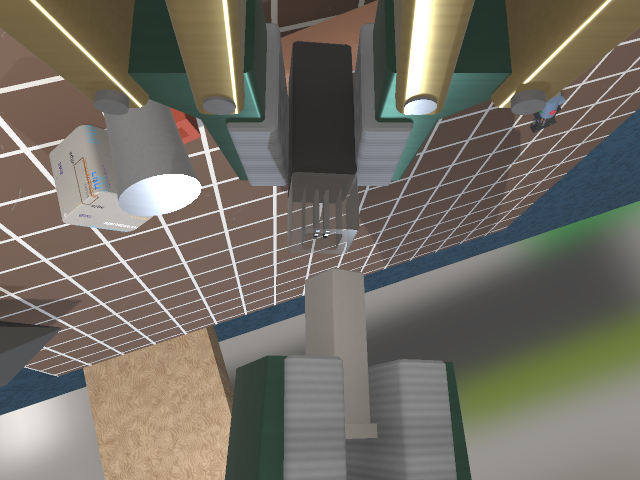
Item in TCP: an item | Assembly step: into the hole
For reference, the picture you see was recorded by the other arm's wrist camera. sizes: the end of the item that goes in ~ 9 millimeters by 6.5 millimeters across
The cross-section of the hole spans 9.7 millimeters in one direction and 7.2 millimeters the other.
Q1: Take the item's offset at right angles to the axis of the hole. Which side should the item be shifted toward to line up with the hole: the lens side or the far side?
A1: the far side
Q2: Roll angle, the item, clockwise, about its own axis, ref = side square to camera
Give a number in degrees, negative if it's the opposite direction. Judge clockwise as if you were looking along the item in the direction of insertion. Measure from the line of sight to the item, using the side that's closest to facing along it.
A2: 35.0
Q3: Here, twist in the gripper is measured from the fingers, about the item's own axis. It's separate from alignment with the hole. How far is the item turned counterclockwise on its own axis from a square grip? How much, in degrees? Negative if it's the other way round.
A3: -10.0
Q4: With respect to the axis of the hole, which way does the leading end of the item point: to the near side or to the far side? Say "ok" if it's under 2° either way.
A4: ok
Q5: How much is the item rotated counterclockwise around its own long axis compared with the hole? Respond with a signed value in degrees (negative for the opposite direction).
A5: -26.0
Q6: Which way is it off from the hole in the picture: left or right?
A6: Right
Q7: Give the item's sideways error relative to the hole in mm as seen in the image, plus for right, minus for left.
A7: +2 mm
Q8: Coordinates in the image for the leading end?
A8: (333, 276)
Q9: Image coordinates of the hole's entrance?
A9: (321, 242)
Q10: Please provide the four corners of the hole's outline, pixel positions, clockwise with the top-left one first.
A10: (305, 232), (343, 233), (335, 250), (301, 249)
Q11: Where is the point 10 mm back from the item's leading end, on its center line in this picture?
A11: (335, 335)
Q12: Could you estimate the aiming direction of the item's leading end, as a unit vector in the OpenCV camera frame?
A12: [-0.02, -0.94, 0.34]
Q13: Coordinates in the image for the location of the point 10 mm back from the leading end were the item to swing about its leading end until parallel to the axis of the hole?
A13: (335, 335)
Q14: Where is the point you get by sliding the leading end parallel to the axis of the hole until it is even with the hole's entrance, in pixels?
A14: (332, 220)
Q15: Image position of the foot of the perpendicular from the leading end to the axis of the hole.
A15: (322, 292)
